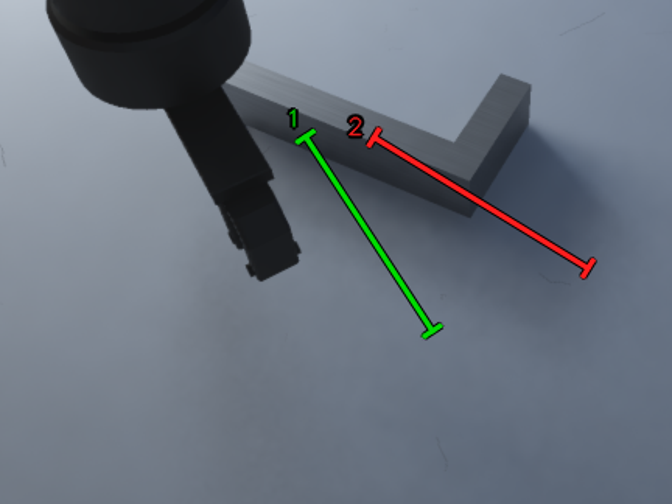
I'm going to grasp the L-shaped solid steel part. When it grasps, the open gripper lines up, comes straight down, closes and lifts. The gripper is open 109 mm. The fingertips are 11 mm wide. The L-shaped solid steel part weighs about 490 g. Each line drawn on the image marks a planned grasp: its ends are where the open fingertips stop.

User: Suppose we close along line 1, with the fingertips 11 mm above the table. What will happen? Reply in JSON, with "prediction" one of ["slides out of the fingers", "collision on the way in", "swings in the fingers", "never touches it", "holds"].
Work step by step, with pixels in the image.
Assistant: Open fingertips: (305, 136) and (432, 331)
Way in: a finger hits the L-shaped solid steel part at (300, 112).
Answer: {"prediction": "collision on the way in"}
